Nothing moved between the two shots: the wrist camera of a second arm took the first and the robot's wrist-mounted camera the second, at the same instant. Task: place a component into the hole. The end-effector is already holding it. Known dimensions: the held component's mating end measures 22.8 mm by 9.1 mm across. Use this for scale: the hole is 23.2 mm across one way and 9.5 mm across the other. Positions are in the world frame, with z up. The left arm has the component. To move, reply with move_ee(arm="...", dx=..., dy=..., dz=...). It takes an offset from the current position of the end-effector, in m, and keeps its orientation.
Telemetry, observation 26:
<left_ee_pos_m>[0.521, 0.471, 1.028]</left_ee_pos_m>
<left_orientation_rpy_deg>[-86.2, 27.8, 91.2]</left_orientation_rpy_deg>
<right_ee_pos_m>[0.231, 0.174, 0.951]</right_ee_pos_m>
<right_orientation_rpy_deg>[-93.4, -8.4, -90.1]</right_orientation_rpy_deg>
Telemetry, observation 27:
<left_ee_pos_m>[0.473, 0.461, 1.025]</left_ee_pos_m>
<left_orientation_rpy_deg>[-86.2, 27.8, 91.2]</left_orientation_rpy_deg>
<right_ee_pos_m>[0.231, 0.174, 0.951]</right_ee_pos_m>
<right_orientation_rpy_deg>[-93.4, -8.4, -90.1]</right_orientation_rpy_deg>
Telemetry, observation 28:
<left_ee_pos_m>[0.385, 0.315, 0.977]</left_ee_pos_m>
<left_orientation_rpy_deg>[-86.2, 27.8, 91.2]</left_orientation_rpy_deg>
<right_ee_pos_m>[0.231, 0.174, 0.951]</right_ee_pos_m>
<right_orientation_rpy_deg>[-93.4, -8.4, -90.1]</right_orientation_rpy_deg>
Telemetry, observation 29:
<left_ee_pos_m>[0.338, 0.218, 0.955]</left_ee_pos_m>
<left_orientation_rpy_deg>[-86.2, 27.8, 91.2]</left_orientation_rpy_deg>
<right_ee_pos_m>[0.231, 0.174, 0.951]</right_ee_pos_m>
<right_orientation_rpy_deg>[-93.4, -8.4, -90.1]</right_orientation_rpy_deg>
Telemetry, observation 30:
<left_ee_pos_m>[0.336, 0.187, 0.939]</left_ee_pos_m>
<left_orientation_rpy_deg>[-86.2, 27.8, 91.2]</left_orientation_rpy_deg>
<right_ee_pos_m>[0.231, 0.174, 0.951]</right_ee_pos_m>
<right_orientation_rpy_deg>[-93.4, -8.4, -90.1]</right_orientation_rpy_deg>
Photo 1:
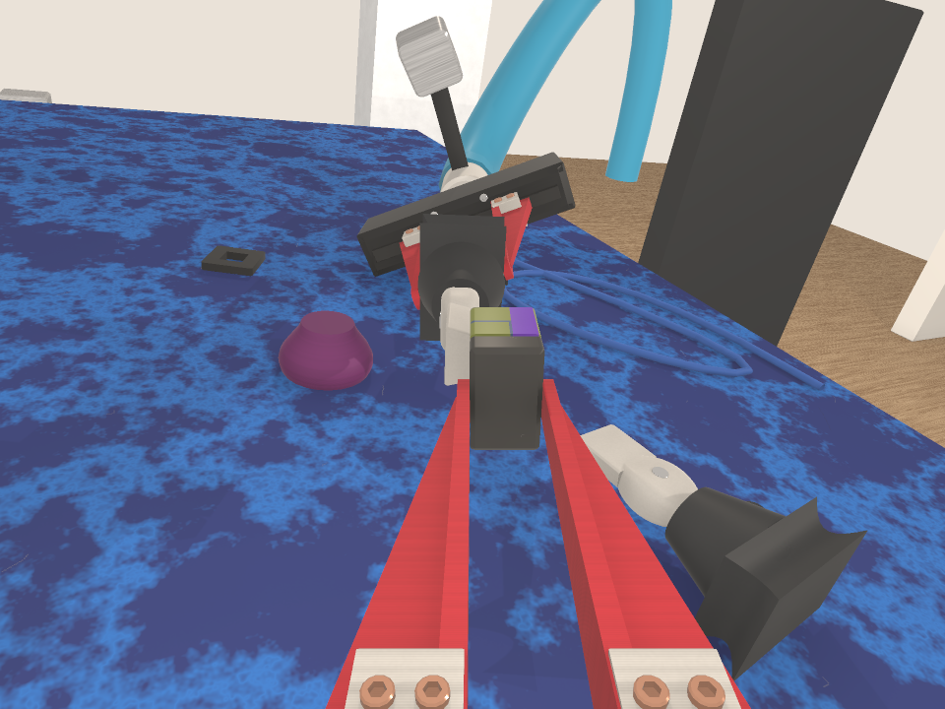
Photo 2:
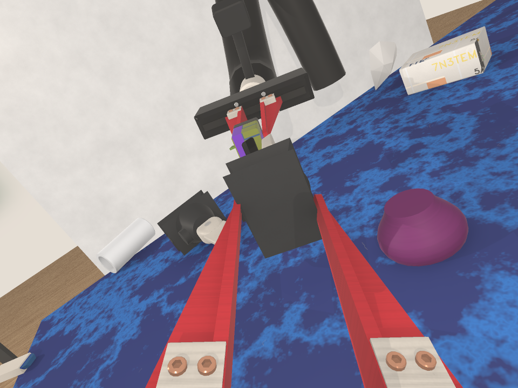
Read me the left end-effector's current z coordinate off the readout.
0.939 m

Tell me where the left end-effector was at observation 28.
[0.385, 0.315, 0.977]
